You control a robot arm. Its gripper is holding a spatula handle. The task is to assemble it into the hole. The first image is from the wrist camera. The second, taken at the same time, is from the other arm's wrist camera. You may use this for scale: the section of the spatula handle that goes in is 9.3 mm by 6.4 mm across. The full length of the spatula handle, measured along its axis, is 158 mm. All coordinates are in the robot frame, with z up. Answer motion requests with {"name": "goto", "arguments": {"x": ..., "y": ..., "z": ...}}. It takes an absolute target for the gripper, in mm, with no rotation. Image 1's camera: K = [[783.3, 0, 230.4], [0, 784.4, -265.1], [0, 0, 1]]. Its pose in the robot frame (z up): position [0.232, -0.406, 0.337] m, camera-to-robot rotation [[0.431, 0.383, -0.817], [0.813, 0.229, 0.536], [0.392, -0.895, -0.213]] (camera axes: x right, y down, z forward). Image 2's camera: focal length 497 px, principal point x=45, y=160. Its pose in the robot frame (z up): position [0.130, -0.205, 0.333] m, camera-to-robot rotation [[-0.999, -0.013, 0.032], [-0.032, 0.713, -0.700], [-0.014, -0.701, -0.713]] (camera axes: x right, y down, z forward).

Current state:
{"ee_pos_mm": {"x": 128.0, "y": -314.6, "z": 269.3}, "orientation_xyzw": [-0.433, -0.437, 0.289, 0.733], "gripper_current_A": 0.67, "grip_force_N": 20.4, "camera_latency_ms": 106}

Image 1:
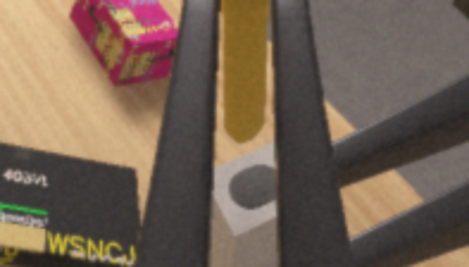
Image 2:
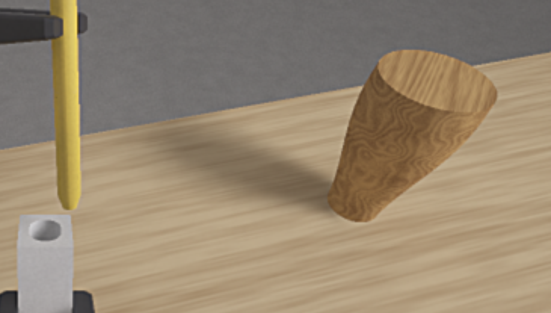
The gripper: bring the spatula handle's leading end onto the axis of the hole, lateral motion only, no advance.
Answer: {"name": "goto", "arguments": {"x": 134.8, "y": -314.8, "z": 269.2}}
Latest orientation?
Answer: [-0.433, -0.437, 0.289, 0.733]
